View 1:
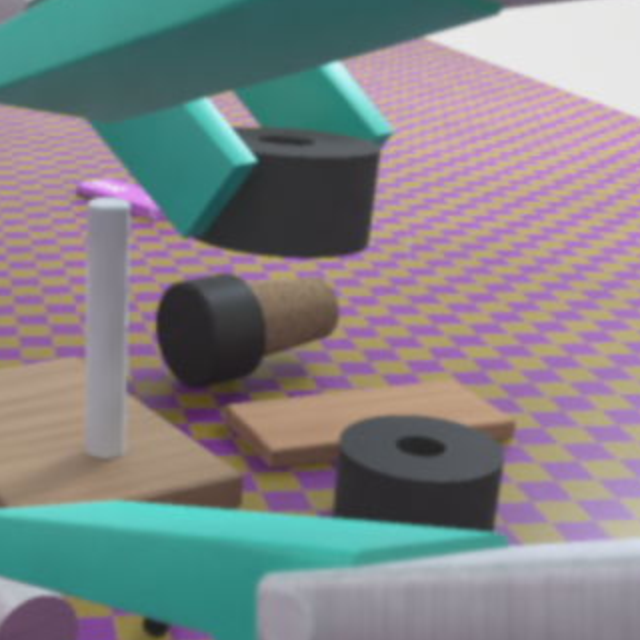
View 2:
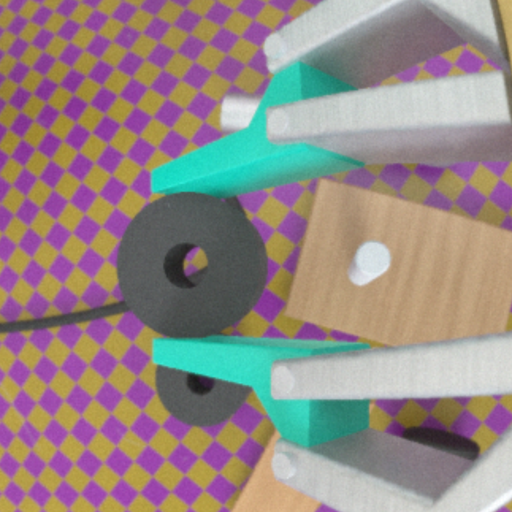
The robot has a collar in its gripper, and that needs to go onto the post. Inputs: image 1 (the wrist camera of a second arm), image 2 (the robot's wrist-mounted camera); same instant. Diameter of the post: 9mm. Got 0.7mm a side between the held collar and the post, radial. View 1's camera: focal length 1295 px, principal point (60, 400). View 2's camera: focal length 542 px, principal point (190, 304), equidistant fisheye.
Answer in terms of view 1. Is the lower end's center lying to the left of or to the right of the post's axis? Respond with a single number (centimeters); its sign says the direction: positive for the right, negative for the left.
3.31
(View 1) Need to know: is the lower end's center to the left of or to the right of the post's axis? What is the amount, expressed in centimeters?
3.31 cm right
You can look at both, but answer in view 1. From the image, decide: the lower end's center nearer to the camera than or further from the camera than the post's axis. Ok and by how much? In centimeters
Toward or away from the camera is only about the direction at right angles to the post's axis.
2.84 cm nearer
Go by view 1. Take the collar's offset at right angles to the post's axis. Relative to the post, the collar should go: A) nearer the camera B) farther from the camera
B
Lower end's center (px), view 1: (275, 236)
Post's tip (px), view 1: (108, 202)
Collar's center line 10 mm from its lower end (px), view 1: (281, 183)
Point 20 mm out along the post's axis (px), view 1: (109, 105)
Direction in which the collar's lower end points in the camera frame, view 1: [-0.05, 0.94, 0.34]
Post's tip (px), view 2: (373, 257)
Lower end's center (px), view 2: (203, 266)
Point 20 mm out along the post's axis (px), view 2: (380, 249)
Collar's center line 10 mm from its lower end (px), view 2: (193, 265)
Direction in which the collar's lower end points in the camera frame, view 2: [0.25, -0.06, 0.97]
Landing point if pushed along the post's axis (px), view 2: (204, 266)
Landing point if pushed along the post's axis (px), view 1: (275, 243)
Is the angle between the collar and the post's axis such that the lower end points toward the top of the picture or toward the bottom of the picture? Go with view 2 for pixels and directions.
Up
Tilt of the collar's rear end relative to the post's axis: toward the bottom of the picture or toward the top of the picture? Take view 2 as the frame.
Down
